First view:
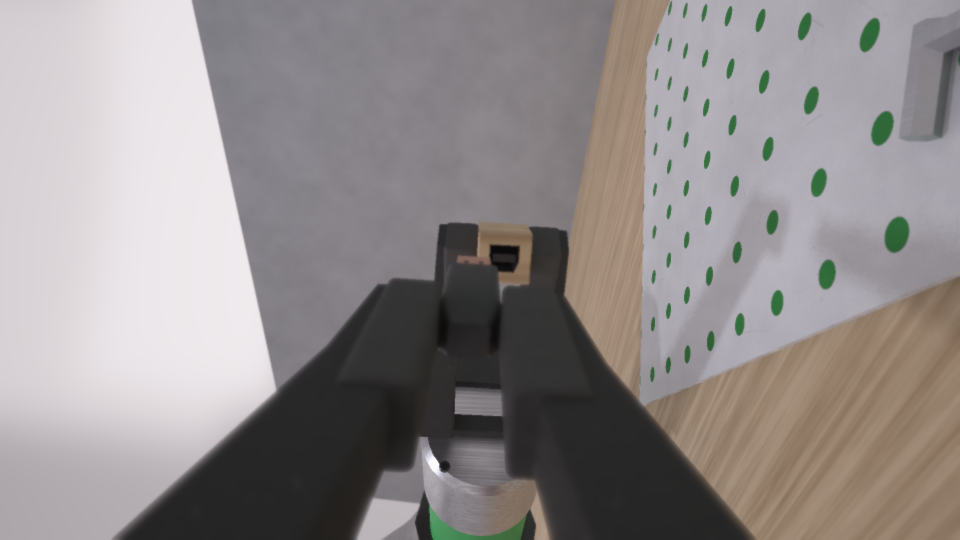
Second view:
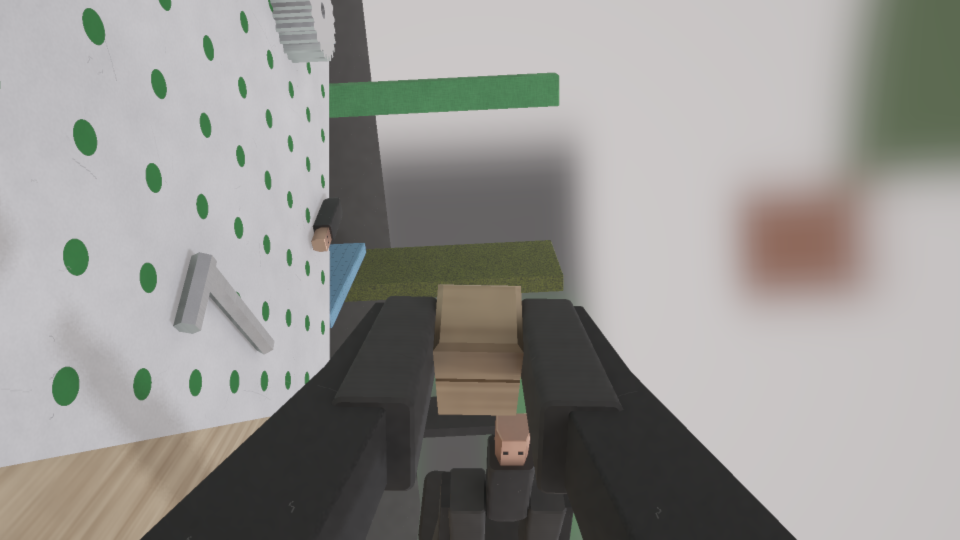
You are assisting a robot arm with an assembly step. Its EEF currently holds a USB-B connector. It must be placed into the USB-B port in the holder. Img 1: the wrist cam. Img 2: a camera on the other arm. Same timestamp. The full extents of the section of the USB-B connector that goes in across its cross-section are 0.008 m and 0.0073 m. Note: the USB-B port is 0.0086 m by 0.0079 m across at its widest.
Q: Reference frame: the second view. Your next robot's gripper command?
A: Tilt the USB-B connector's tail end 4 degrees to the far side, pivoting on its tip. Move the USB-B connector 8.5 mm left and 0.8 mm to the near side. Then push it straight in.
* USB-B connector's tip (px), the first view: [473, 270]
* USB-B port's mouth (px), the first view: [504, 258]
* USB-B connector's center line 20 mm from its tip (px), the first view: [471, 294]
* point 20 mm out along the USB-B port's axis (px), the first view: [507, 273]
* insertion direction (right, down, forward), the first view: [0.00, -0.20, 0.98]
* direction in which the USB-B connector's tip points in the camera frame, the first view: [0.00, -0.26, 0.97]
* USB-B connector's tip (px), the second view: [513, 426]
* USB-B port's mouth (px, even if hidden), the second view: [477, 383]
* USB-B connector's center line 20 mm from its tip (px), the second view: [509, 466]
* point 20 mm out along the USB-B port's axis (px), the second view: [476, 427]
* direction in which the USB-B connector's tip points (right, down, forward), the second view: [0.02, -0.71, -0.71]
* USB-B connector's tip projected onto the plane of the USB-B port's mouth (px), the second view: [519, 383]
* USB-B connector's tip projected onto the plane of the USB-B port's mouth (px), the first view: [474, 256]
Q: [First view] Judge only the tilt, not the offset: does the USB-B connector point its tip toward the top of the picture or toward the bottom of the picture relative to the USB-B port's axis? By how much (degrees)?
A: 4 degrees up
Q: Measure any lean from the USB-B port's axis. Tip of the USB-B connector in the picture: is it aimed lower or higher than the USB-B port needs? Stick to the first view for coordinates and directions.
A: higher
